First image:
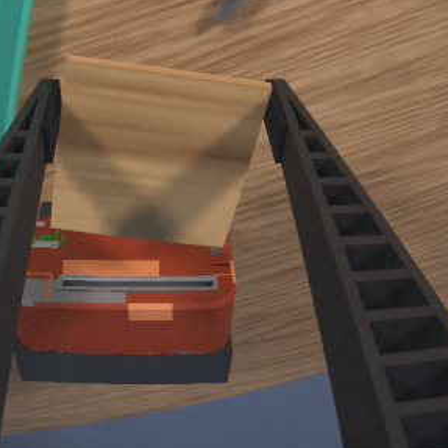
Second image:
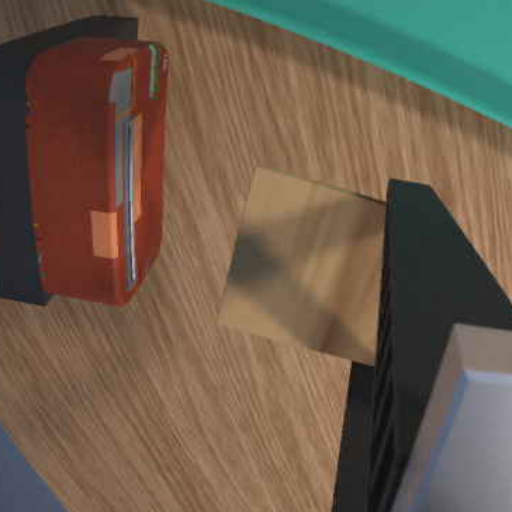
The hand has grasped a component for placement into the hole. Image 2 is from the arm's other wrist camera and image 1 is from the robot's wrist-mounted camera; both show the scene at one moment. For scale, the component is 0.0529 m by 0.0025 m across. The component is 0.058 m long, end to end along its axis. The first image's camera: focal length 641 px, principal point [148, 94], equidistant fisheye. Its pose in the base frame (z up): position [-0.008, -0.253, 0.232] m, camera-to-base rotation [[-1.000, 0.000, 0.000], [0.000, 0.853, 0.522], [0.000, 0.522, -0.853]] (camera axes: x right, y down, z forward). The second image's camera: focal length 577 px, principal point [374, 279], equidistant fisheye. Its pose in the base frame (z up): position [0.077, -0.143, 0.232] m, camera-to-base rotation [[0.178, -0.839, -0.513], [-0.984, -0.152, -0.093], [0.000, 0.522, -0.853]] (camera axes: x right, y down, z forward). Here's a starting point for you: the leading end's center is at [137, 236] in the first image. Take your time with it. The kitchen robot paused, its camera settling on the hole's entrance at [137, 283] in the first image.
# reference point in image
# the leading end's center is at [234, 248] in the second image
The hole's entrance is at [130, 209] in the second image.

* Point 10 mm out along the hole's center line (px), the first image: [137, 264]
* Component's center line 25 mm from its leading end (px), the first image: [150, 172]
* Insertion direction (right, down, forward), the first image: [0.00, 0.85, 0.52]
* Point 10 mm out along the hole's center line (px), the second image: [160, 213]
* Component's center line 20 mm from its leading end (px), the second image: [301, 268]
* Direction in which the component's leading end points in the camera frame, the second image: [-0.94, -0.27, -0.18]
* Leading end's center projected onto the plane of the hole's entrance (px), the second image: [114, 230]
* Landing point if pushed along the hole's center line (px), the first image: [138, 311]
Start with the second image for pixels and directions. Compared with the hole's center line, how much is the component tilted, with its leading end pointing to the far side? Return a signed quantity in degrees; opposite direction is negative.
-5
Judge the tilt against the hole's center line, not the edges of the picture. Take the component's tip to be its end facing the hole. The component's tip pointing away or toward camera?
toward
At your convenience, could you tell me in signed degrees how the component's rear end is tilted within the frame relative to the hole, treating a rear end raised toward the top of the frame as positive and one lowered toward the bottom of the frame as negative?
-7°
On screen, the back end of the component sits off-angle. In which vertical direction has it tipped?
Down
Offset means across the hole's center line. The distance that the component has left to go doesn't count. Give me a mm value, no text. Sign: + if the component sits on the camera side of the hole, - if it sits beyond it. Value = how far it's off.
11.4
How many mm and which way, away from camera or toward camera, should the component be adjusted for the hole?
11.4 mm away from the camera.
